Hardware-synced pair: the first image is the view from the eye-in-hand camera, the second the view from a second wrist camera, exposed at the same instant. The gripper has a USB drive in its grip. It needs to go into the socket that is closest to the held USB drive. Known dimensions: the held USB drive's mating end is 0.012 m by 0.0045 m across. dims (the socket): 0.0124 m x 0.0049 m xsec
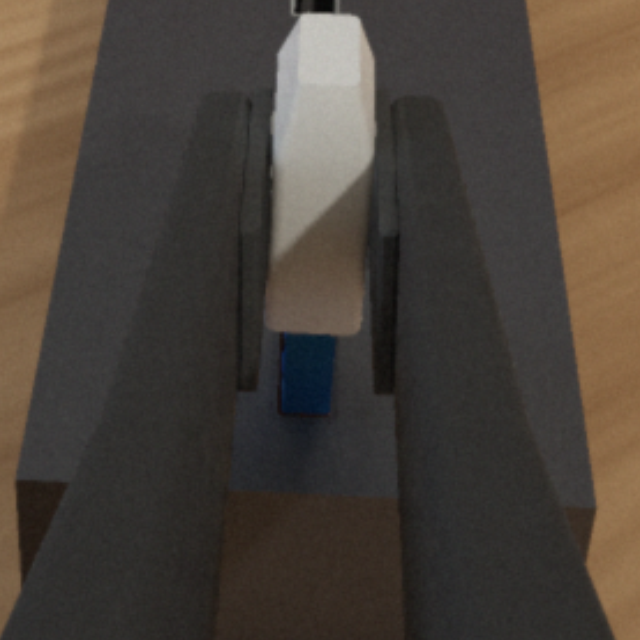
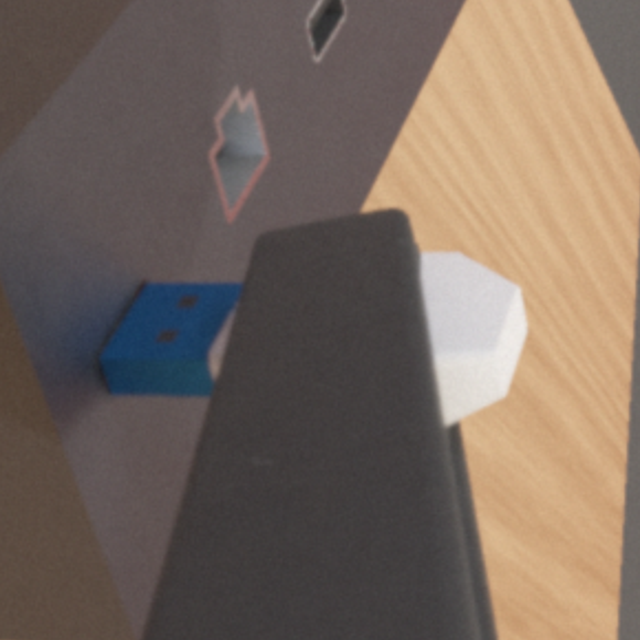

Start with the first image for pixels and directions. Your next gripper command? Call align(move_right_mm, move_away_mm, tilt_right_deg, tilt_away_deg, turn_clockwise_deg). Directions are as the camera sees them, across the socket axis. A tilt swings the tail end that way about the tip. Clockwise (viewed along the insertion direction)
align(-0.2, 0.1, 0, 0, 0)
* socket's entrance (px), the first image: (304,368)
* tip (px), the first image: (306,368)
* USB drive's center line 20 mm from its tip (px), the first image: (318,204)
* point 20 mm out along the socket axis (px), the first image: (315,205)
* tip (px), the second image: (128,338)
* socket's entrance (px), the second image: (126,335)
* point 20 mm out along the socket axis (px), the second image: (326,336)
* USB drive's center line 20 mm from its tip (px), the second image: (328,339)
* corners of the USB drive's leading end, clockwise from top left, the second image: (145,281), (158,319), (110,397), (96,358)
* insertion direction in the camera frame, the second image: [-0.94, 0.01, 0.33]
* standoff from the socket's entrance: 0.0 cm
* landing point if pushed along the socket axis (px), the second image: (127,338)
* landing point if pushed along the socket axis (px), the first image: (306,369)
